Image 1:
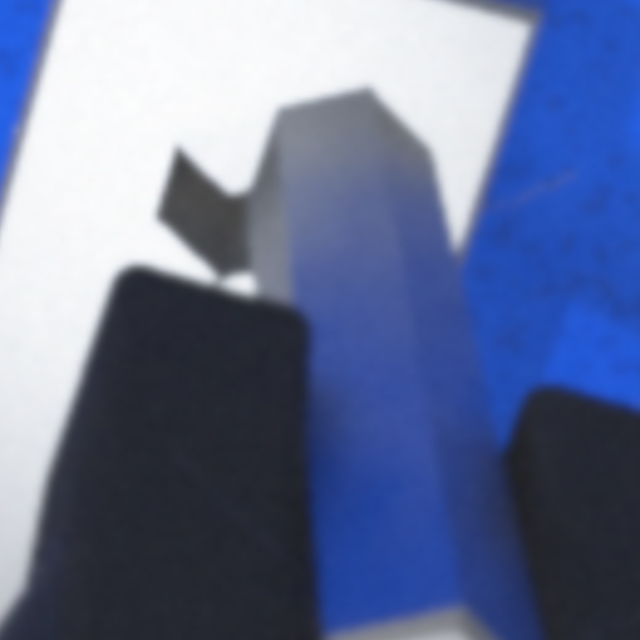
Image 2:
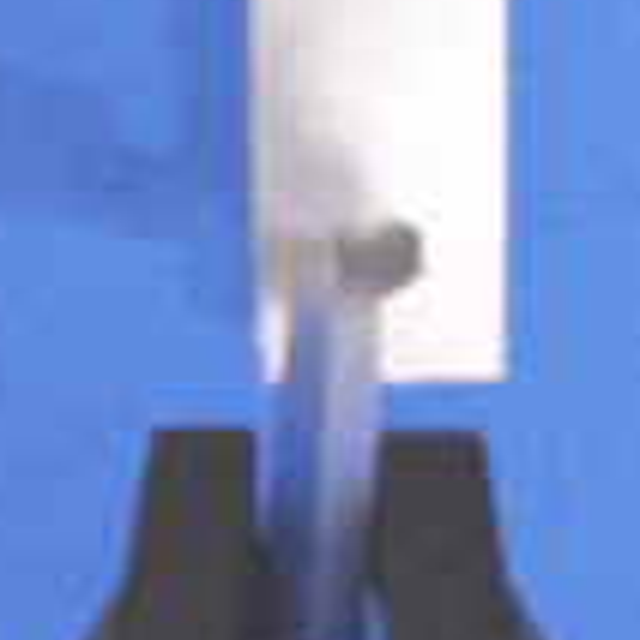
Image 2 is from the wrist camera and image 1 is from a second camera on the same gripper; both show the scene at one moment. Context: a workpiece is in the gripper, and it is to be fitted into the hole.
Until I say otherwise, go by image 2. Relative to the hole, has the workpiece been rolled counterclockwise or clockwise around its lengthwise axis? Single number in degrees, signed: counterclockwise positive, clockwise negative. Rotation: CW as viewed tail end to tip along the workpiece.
-2

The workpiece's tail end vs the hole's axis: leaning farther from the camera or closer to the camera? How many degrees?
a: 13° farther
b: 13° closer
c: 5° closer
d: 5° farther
d

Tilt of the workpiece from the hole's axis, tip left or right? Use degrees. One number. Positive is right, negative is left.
2

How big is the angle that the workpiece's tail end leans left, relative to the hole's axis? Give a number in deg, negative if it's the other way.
2

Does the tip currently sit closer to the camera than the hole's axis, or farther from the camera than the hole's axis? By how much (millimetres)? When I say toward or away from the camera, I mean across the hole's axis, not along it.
3 mm farther

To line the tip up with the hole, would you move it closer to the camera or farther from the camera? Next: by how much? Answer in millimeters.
3 mm closer

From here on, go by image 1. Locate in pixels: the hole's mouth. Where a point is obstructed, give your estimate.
(245,197)

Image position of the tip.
(339,168)

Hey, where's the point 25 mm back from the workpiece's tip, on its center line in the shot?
(365,349)

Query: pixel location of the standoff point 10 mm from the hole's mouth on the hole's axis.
(236,280)

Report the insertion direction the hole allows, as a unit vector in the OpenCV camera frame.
[0.00, -0.33, 0.94]

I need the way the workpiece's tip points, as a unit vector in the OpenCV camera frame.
[-0.06, -0.25, 0.97]

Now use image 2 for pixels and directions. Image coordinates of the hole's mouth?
(379,255)

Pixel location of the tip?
(337,295)

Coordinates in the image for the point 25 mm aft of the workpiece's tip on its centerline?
(327,432)

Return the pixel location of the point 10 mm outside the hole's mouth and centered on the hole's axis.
(381,294)

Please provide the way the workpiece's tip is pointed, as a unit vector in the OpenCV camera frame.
[0.04, -0.42, 0.91]

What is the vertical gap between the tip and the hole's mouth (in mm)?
1

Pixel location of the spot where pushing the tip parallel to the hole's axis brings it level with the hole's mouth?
(337,289)

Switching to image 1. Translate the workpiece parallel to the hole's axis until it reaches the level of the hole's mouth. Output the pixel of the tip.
(340,156)

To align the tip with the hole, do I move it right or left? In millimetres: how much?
5 mm left
